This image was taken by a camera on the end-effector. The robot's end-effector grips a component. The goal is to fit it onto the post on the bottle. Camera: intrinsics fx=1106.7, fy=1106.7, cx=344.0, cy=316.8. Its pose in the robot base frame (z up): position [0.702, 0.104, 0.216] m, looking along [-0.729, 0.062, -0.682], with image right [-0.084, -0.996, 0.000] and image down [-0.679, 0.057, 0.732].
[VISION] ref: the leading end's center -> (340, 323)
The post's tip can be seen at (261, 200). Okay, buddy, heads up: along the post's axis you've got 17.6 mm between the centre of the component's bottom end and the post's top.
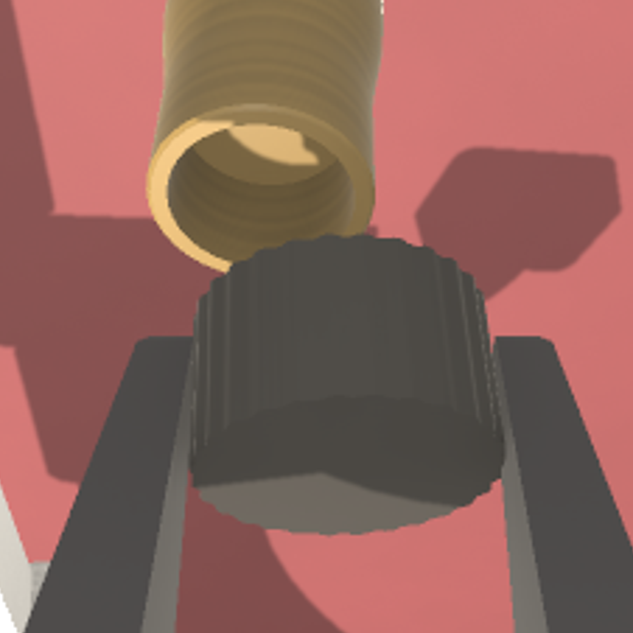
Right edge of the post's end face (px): (370, 205)
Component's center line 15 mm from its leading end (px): (346, 434)
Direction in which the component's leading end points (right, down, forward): [-0.05, -0.83, 0.55]
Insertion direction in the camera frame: [0.00, -0.73, 0.68]
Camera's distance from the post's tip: 14.3 cm
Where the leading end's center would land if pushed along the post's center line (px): (340, 224)
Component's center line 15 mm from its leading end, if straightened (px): (340, 422)
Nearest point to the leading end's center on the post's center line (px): (253, 299)
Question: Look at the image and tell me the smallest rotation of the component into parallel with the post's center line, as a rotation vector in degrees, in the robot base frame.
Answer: [-2, 9, 0]
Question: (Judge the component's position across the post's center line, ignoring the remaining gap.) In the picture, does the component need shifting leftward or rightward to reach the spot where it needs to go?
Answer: It needs shifting leftward.
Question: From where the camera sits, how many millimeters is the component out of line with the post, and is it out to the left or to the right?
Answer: 10 mm, to the right
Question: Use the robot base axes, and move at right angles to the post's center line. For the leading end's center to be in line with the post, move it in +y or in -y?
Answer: +y
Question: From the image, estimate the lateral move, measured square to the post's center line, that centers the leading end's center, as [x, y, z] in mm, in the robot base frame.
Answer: [5.0, 9.8, 0.0]
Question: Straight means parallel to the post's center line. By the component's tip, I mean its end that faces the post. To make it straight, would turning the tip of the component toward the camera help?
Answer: No
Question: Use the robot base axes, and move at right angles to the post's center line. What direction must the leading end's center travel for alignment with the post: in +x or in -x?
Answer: +x
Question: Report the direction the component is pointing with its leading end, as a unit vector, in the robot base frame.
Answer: [0.16, 0.04, -0.99]
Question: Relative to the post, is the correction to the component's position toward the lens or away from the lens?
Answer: Toward the lens
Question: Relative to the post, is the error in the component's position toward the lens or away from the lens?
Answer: Away from the lens
